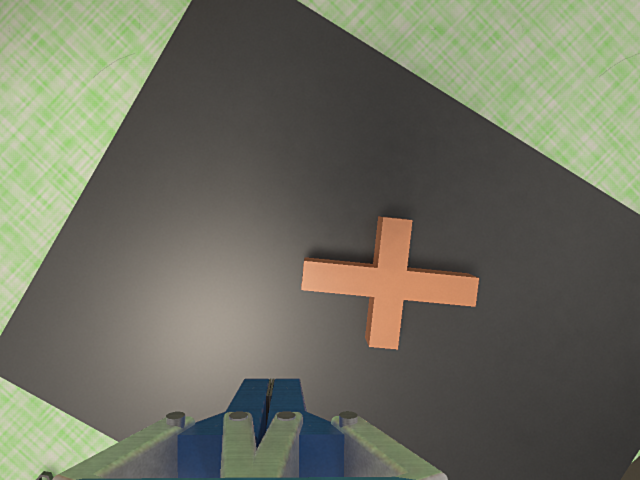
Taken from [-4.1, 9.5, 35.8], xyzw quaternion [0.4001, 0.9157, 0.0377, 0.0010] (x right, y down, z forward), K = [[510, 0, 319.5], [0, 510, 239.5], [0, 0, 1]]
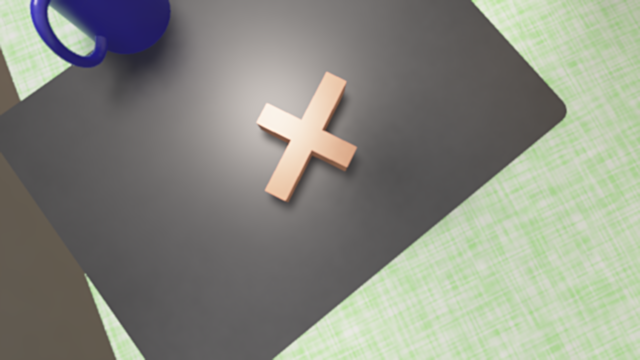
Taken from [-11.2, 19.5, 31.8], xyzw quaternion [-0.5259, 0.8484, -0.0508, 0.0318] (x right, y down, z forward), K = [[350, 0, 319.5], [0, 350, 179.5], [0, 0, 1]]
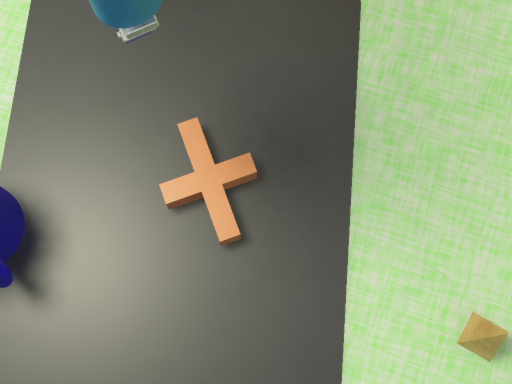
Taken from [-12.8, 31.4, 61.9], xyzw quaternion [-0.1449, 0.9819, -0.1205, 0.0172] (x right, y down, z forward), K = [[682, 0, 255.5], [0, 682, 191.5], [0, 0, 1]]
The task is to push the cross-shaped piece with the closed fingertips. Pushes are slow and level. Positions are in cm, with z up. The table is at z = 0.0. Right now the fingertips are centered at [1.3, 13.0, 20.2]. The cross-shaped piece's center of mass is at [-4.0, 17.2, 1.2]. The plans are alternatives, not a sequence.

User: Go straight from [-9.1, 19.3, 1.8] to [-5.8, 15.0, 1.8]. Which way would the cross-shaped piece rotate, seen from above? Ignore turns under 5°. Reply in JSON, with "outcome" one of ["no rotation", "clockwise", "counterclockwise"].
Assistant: {"outcome": "counterclockwise"}

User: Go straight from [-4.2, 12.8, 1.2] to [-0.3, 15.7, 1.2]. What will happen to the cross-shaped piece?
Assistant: It slides, and turns counterclockwise by about 35° (seen from above).

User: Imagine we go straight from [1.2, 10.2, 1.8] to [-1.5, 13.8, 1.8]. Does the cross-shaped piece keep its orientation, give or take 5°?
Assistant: Yes.
